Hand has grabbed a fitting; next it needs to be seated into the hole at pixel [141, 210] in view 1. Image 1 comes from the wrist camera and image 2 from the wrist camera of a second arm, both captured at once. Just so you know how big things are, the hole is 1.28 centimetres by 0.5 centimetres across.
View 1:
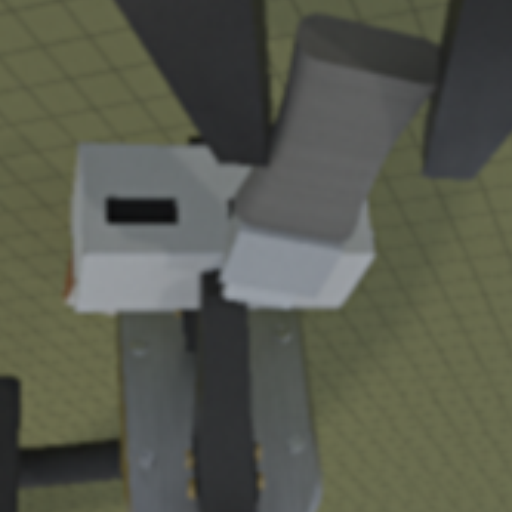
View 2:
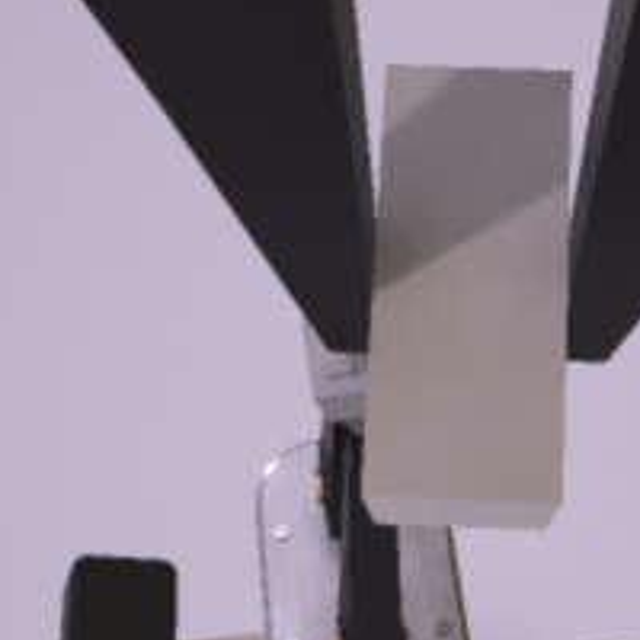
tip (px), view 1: (257, 292)
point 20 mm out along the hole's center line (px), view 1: (154, 155)
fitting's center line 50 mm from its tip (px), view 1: (331, 138)
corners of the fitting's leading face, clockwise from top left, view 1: (226, 275), (290, 287), (288, 308), (224, 297)
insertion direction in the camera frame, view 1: [-0.27, 0.42, 0.87]
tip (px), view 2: (326, 322)
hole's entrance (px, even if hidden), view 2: (444, 450)
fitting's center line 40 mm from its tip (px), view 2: (360, 385)
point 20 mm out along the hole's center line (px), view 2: (445, 474)
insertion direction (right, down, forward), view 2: [-0.01, -0.20, -0.98]
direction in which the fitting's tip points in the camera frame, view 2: [-0.05, -0.18, -0.98]
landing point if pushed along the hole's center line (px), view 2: (323, 314)
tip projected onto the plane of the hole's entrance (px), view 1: (253, 300)
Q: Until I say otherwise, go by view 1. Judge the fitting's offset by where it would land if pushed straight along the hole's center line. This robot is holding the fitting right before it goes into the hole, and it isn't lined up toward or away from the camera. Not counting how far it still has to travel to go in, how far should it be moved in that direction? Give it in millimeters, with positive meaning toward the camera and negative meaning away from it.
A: -10.0 mm
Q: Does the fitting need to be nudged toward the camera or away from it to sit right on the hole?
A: Away from it
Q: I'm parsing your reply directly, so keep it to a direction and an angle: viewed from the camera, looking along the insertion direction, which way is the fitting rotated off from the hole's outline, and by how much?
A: clockwise 12°
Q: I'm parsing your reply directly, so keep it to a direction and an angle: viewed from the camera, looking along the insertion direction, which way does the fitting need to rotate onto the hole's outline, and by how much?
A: counterclockwise 12°
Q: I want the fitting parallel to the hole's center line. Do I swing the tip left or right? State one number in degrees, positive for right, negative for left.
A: 0
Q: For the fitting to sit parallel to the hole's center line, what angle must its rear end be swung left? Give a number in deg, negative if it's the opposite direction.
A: 0
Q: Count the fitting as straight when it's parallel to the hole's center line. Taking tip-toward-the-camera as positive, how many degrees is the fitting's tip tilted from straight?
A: 3 degrees
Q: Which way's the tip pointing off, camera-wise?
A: Toward the camera.
